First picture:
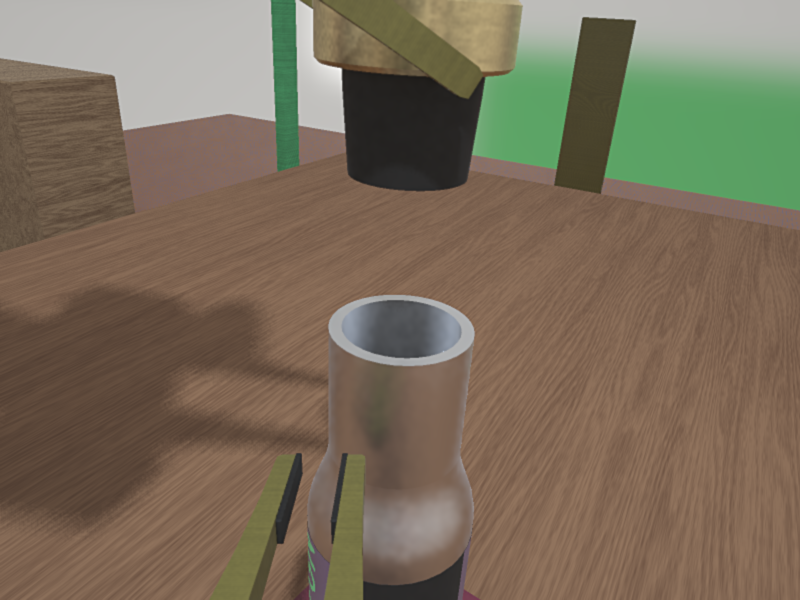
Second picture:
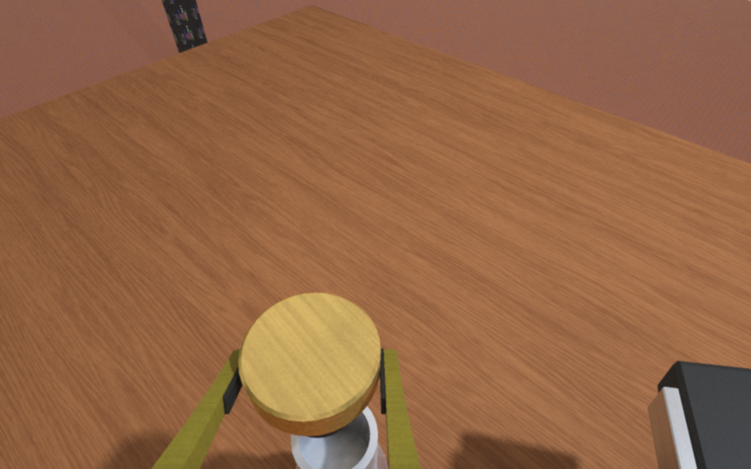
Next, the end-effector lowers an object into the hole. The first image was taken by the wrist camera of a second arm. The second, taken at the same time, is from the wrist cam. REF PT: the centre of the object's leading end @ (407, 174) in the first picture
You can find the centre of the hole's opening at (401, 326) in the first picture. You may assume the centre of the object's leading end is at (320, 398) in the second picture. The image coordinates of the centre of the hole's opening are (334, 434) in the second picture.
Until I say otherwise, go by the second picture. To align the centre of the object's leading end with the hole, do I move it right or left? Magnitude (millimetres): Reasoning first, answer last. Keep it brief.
Leading end at (320, 398), hole at (334, 434)
Gap along the axis ≈ 35.8 mm
Pushed straight in, it lands at (328, 435)
Its miss has a component of 6.0 px left
Scale that way ≈ 2.57 px/mm
Offset = 6.0 / 2.57 = 2.3 mm
Final answer: Right, 2.3 mm
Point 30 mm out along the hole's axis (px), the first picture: (409, 203)
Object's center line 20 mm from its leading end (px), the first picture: (413, 75)
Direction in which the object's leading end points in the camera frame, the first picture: [-0.05, 0.90, 0.44]
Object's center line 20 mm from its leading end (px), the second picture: (314, 371)
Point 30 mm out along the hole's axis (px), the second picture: (328, 404)
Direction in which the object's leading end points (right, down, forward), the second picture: [0.00, 0.68, 0.73]
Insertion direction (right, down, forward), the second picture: [0.00, 0.68, 0.73]
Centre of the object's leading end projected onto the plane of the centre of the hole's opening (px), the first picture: (399, 321)
